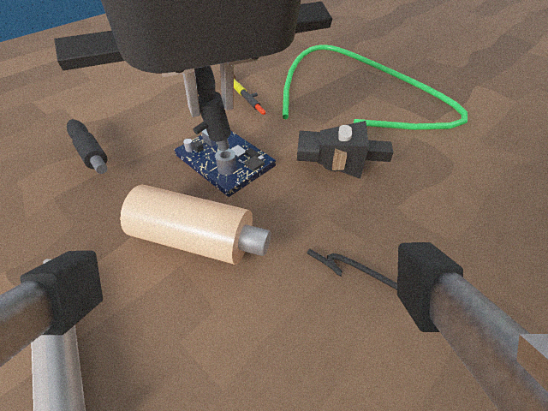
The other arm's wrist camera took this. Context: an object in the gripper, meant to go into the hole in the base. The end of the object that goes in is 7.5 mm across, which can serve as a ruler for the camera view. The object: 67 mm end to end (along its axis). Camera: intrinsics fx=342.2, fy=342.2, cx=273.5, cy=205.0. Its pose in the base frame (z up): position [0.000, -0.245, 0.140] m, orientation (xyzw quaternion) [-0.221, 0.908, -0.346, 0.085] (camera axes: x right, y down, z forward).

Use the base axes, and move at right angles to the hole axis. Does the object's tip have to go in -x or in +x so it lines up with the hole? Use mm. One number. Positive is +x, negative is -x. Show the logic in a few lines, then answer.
Move right ≈ 0.2 mm, along [-0.79, -0.61, 0.00]
Move away from the camera ≈ -4.2 mm, along [0.61, -0.79, 0.00]
x: 0.2 × -0.79 + -4.2 × 0.61 = -2.7 mm
Answer: -2.7

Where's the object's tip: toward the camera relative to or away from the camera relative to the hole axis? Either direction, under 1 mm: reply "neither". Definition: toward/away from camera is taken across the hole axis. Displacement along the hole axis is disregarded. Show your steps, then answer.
Tip at [224, 147], hole at [225, 154]
Gap along the axis ≈ 3.0 mm
Pushed straight in, it lands at [224, 150]
Its miss has a component of 3.9 px away from the camera
Scale that way ≈ 0.93 px/mm
Offset = 3.9 / 0.93 = 4.2 mm
Answer: away

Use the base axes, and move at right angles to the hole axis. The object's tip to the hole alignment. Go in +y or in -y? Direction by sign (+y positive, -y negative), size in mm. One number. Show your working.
Move right ≈ 0.2 mm, along [-0.79, -0.61, 0.00]
Move away from the camera ≈ -4.2 mm, along [0.61, -0.79, 0.00]
y: 0.2 × -0.61 + -4.2 × -0.79 = 3.2 mm
Answer: 3.2

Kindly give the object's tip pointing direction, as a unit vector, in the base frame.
[-0.07, -0.12, -0.99]

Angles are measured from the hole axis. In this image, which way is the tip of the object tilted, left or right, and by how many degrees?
Right, 7 degrees

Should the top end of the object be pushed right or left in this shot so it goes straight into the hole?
Right.

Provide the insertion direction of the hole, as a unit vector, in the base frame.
[0.00, 0.00, -1.00]

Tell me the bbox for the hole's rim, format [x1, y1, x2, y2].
[219, 151, 231, 158]

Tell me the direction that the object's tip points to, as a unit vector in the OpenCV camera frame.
[0.12, 0.61, 0.78]

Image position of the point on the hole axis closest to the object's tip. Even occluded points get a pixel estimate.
[224, 151]
